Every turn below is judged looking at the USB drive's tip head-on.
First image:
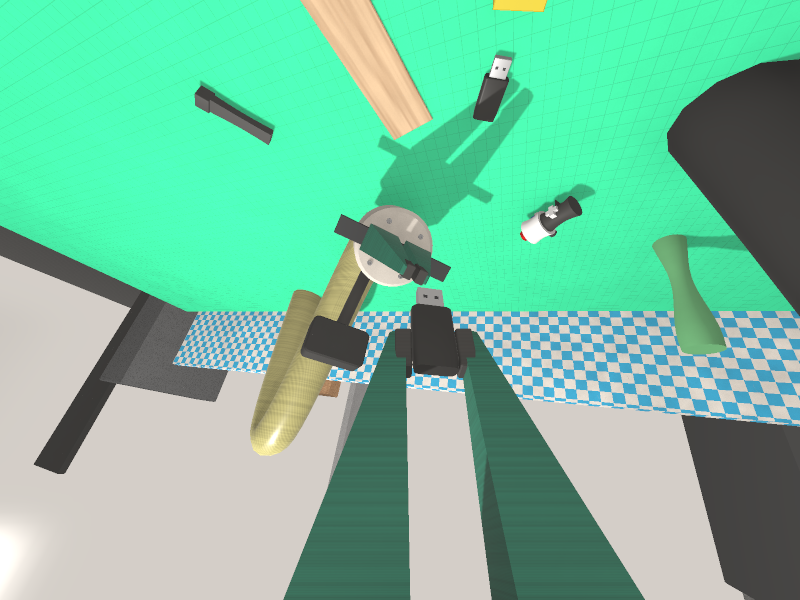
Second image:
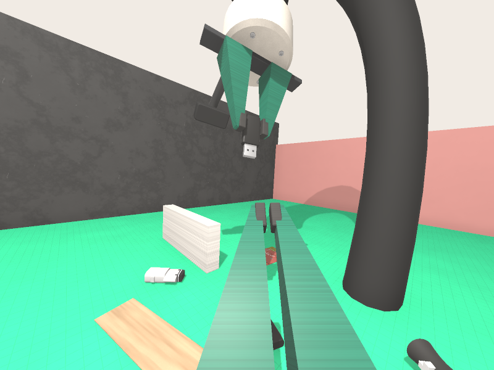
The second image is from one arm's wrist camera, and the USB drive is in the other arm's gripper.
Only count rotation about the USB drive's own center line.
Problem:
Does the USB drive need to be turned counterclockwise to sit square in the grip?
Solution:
No
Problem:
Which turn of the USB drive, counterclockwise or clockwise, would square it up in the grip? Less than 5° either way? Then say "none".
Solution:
Clockwise
